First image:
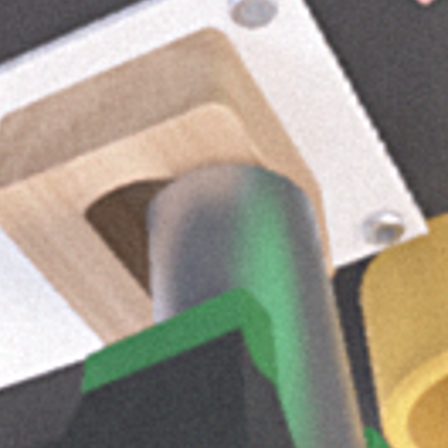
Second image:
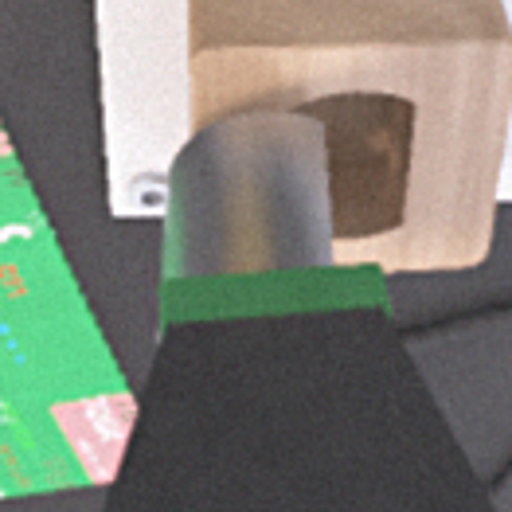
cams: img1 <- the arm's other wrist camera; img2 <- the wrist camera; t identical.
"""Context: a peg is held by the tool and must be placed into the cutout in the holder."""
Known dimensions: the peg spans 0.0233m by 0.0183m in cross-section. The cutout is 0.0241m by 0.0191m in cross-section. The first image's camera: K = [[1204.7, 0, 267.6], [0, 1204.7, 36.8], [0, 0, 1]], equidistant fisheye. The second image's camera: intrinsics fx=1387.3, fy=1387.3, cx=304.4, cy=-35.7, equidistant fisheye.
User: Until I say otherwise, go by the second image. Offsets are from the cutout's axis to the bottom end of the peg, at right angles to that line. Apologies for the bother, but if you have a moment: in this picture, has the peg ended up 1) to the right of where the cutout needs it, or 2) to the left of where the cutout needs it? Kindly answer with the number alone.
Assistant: 2
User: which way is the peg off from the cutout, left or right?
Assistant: left
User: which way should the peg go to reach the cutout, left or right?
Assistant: right
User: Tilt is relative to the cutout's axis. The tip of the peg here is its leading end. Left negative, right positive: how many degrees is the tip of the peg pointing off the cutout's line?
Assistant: 3°
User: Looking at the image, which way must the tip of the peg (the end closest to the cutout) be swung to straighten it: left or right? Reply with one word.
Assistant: left
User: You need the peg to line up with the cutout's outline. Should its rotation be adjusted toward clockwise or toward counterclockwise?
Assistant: It should be adjusted toward clockwise.
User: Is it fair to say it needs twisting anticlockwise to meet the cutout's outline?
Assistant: No
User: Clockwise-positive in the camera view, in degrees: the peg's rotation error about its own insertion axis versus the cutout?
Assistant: -4°
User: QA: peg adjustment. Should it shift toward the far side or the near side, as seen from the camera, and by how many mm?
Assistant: Far side, 1.4 mm
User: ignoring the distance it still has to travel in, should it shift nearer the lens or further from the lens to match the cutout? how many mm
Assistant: further from the lens, 1.4 mm
